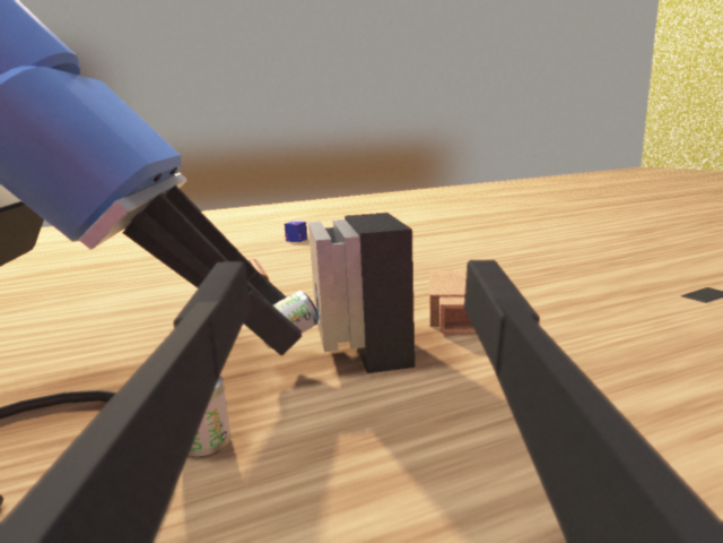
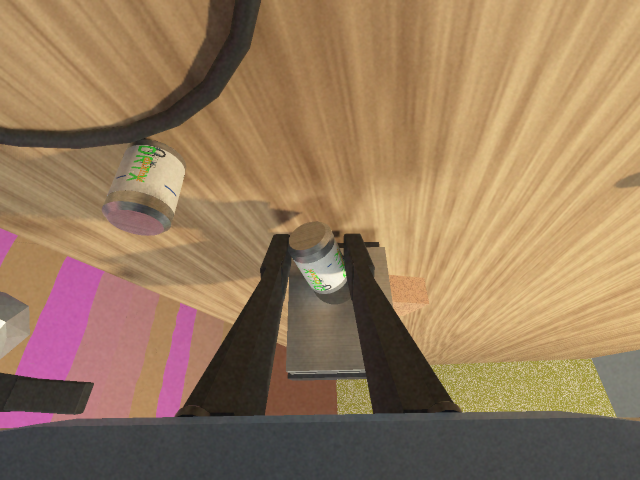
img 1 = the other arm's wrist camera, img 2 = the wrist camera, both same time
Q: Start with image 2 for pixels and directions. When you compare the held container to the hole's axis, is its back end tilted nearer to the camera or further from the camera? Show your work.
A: Leading end at x=330, y=278
30 mm back along its center line: x=308, y=238
If it were straight, that would be at x=330, y=252
The difference has a component of 17.2 px further from the camera
At about 2.08 px/mm, that's 17.2 / 2.08 = 8.3 mm
Its back end leans asin(8.3 / 30) = 16° that way, so its leading end points nearer to the camera
=> Further

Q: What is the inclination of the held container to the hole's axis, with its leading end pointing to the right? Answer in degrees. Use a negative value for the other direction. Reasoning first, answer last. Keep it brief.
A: Leading end at x=330, y=278
30 mm back along its center line: x=308, y=238
If it were straight, that would be at x=330, y=252
The difference has a component of 23.3 px to the left
At about 2.33 px/mm, that's 23.3 / 2.33 = 10.0 mm
Its back end leans asin(10.0 / 30) = 19° that way, so its leading end points to the right
=> 19

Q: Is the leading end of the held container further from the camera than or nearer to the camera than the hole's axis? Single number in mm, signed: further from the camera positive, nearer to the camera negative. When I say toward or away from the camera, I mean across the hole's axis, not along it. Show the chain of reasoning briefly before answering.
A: Image 2: leading end at x=330, y=278, hole at x=334, y=282
Image 1: leading end at x=311, y=306, hole at x=317, y=302
Let g be the gap along the axis, d the offset away from image 2's camera, and s the offset to the right in image 2
s ≈ -2.2 mm
In image 2 it looks 1.9 mm out along the axis: 0.34 g + 0.94 d + 0.02 s = 1.9
In image 1 it looks 3.7 mm out along the axis: 1.0 g + 0.03 d + 0.06 s = 3.7
Solving: g = 3.8 mm, d = 0.7 mm
=> 0.7

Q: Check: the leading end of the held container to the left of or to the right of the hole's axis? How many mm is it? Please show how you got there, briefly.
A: Leading end at x=330, y=278, hole at x=334, y=282
Gap along the axis ≈ 3.8 mm
Pushed straight in, it lands at x=330, y=281
Its miss has a component of 4.3 px to the left
Scale that way ≈ 1.93 px/mm
Offset = 4.3 / 1.93 = 2.2 mm
=> Left, 2.2 mm

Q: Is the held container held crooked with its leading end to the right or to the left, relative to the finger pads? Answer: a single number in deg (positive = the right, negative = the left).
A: 20
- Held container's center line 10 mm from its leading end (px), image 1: x=295, y=314
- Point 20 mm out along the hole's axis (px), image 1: x=282, y=306
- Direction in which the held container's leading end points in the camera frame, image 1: [0.82, -0.46, 0.36]
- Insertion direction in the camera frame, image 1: [0.98, -0.09, 0.16]
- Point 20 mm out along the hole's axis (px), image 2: x=335, y=267
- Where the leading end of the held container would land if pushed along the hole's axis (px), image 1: x=317, y=305
